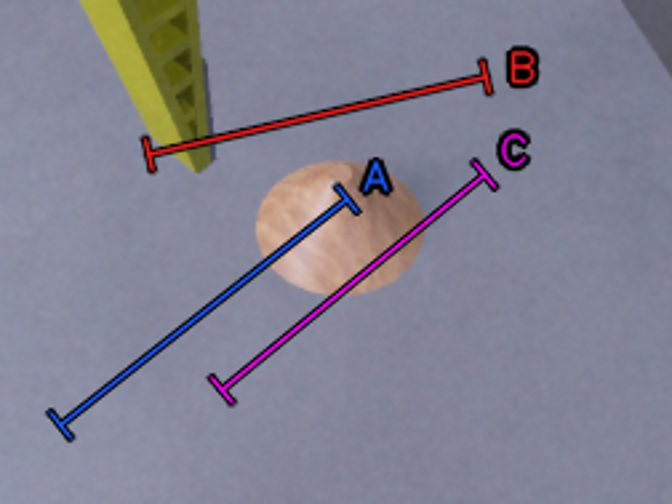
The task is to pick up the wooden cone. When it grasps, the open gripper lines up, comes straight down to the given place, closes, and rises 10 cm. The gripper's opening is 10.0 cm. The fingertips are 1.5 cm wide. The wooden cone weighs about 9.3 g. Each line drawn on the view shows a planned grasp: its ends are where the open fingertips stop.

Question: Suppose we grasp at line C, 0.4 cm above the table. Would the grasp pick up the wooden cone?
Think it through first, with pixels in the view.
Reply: Open fingertips: (221, 390) and (484, 174)
Way in: clear.
The fingers overlap it by 1.0 cm from their tips.
They meet a corner or a slope.
That's too steep for friction to hold.
Answer: No.
